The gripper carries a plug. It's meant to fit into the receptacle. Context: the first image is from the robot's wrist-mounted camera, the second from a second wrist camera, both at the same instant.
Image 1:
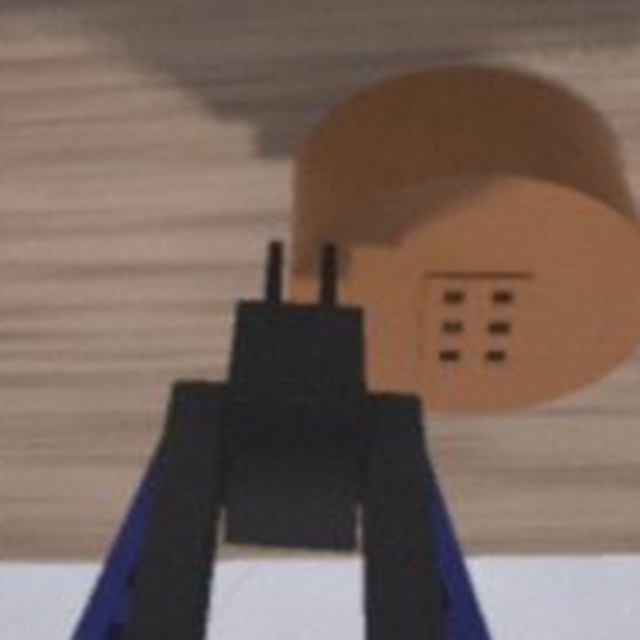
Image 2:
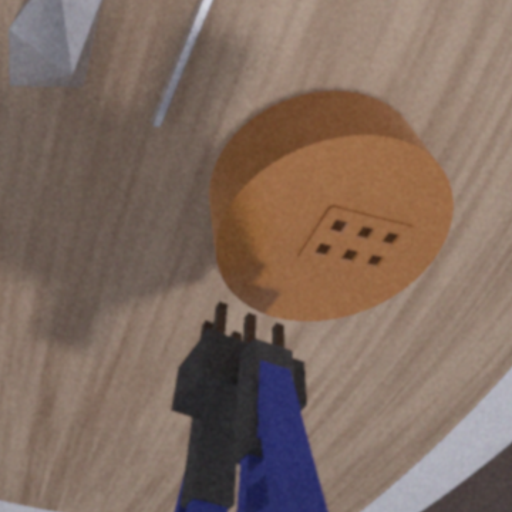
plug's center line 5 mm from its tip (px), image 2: (242, 339)
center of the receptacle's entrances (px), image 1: (475, 329)
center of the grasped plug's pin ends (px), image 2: (242, 325)
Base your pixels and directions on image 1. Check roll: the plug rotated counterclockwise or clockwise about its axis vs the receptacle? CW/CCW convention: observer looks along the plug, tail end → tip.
clockwise
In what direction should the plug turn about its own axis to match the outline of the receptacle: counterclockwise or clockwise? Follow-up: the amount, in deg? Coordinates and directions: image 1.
3.2° counterclockwise
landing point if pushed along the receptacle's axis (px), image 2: (239, 306)
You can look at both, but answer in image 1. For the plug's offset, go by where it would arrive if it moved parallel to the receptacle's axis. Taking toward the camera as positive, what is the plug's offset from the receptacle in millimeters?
22 mm
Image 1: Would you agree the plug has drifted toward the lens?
Yes
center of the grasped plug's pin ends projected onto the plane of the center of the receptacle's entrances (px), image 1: (302, 249)
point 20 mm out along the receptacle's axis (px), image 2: (381, 300)
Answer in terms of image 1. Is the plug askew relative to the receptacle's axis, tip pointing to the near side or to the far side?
far side
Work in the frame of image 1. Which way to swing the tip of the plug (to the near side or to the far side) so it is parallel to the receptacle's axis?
near side
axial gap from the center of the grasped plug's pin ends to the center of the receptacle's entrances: 7 mm
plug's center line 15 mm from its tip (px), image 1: (296, 381)
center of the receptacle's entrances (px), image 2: (357, 245)
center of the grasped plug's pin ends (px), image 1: (300, 290)
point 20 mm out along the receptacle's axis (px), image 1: (496, 463)
